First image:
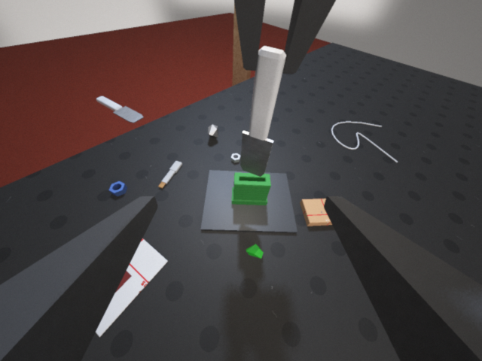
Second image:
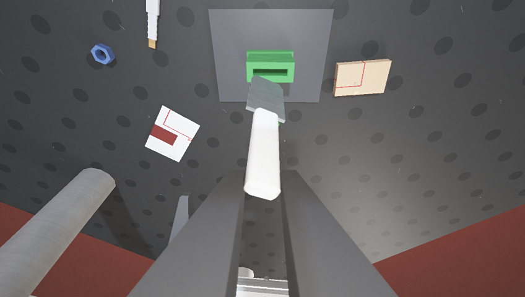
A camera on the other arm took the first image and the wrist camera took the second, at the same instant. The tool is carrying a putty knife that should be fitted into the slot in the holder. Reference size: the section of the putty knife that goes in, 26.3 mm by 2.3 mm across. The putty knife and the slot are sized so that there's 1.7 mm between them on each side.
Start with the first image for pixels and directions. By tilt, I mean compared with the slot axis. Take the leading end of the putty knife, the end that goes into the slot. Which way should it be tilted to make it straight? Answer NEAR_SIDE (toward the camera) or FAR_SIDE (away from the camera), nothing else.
NEAR_SIDE
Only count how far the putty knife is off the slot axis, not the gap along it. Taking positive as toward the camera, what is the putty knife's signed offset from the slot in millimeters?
+2.7 mm
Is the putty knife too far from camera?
No
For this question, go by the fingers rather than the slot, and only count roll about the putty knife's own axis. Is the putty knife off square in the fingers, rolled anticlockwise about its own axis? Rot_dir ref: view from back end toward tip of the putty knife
no
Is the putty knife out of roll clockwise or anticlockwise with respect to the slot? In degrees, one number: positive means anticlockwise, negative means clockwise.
-22
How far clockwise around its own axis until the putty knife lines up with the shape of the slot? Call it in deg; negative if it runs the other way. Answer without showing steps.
-22
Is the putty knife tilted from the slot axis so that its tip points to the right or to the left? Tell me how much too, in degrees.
0°
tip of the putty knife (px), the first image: (251, 173)
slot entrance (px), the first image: (252, 178)
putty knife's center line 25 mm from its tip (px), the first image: (254, 158)
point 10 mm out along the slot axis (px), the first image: (253, 173)
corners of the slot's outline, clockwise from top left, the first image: (239, 176), (265, 177), (265, 181), (239, 180)
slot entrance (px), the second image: (270, 72)
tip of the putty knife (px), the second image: (267, 80)
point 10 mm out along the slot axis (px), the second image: (270, 76)
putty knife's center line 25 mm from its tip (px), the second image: (266, 94)
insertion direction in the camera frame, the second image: [0.02, -0.58, 0.81]
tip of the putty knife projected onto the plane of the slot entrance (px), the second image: (267, 75)
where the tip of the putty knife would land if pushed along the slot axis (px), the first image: (250, 180)
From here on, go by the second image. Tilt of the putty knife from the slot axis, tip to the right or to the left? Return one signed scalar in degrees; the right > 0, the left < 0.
1
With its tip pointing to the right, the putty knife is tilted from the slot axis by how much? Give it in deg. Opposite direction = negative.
1
